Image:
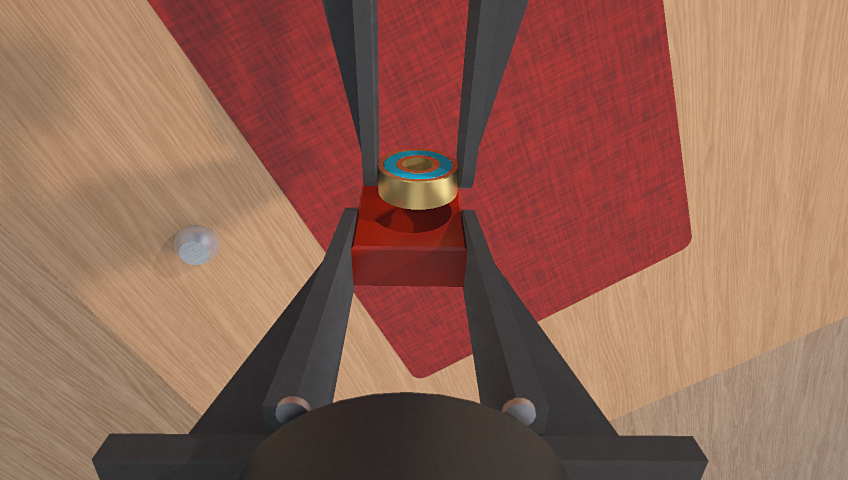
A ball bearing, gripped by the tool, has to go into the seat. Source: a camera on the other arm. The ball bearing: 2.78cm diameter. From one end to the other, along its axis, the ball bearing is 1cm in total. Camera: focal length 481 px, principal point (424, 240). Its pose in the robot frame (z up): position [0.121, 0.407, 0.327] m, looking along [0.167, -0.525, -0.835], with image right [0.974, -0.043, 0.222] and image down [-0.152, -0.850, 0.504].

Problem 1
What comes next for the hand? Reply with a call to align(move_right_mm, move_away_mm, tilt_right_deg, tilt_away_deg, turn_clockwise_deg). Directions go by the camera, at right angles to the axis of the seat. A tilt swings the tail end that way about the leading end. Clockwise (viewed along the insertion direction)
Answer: align(-2.1, -2.2, 1, -2, 0)
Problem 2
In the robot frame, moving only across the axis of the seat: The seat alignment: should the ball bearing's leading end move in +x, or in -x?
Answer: -x
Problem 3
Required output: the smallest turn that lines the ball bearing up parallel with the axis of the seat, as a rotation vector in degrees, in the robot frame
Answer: [2, 0, 0]
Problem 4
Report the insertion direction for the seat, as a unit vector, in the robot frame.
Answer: [-0.06, -1.00, -0.08]
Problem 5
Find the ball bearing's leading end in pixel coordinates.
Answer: (417, 190)
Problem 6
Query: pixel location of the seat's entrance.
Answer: (411, 210)
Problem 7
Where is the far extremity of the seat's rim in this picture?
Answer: (412, 190)
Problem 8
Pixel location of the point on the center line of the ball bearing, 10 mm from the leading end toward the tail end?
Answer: (418, 163)
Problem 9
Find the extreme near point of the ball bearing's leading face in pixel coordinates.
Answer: (417, 209)
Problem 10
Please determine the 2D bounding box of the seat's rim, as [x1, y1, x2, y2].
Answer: [371, 190, 451, 232]
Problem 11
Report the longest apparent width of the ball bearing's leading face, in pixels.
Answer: 79
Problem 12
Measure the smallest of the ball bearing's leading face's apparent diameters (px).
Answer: 36
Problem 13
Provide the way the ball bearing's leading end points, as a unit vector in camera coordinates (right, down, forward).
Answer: [-0.02, 0.84, 0.55]
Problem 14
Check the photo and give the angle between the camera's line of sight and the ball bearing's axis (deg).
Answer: 62.7
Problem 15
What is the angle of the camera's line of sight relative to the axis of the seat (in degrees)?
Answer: 58.2
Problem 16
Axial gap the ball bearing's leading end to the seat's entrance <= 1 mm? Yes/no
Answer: No
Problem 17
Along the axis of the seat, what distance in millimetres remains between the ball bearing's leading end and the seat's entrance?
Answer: 7.0 mm
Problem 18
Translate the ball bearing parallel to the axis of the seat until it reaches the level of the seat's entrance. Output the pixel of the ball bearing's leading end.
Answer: (417, 207)
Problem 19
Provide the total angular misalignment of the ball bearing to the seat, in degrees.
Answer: 2.3
